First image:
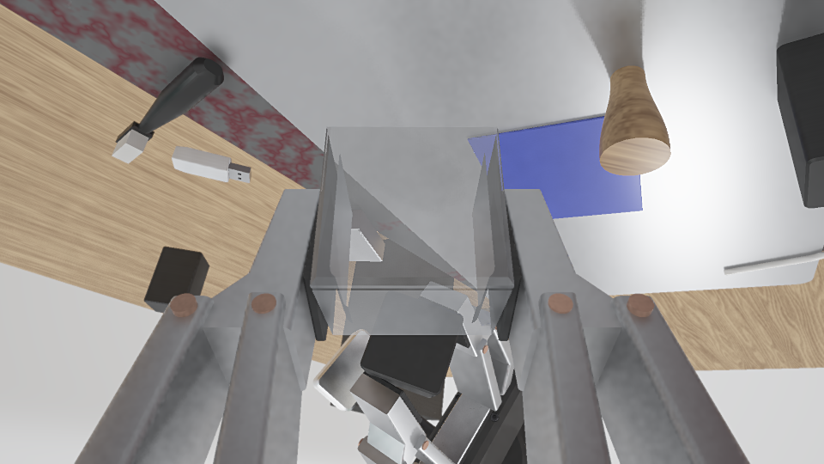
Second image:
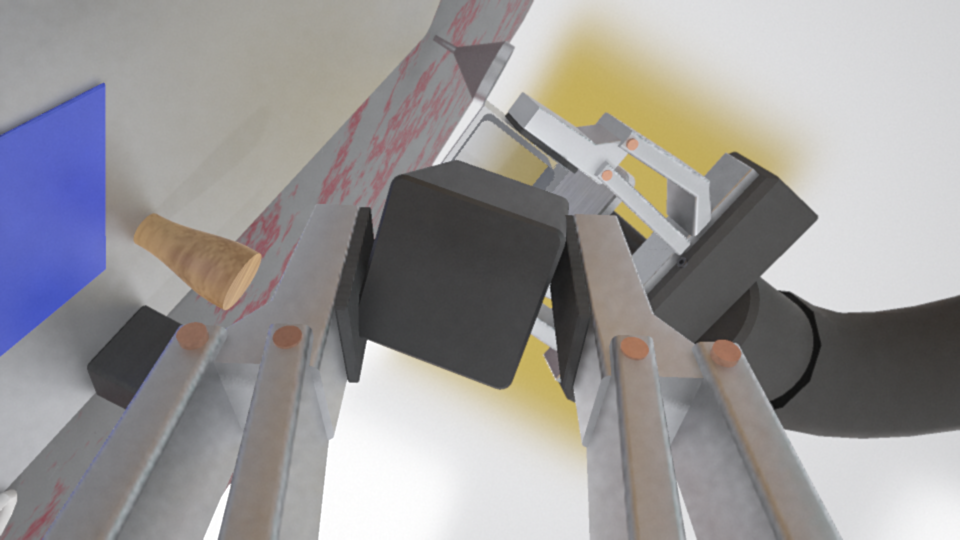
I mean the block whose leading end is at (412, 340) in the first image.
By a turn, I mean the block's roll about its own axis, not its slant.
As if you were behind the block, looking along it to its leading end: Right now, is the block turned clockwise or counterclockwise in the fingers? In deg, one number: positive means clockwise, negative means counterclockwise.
16
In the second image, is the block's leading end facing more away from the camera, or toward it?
Away
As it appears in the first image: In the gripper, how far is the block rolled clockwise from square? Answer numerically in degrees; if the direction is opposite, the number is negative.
-16
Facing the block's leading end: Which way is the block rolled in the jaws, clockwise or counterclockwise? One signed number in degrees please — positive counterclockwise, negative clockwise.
16
